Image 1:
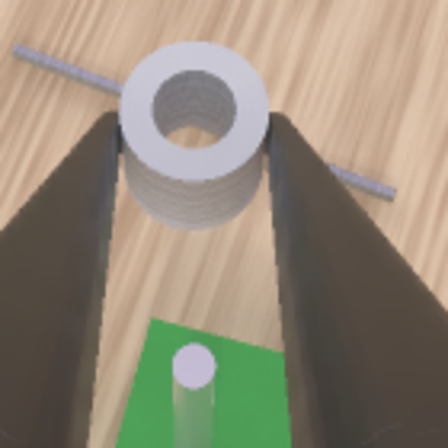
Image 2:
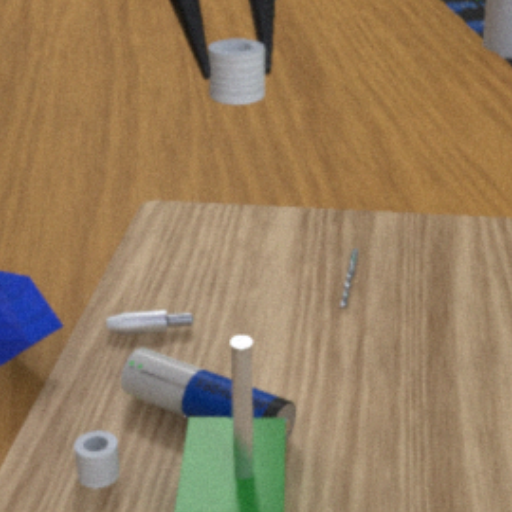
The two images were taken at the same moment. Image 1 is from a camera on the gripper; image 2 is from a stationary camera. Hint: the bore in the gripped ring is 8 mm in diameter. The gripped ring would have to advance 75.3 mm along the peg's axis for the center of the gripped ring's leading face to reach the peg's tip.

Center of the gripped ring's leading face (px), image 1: (193, 163)
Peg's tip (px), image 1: (193, 366)
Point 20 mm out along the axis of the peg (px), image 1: (194, 322)
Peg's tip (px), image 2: (241, 341)
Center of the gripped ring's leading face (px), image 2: (237, 95)
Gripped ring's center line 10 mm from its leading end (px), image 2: (236, 58)
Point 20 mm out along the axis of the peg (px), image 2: (240, 282)
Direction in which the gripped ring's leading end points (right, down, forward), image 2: [0.00, 0.89, 0.46]
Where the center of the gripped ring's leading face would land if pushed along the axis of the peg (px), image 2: (241, 340)
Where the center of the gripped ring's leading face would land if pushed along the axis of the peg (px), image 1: (192, 371)
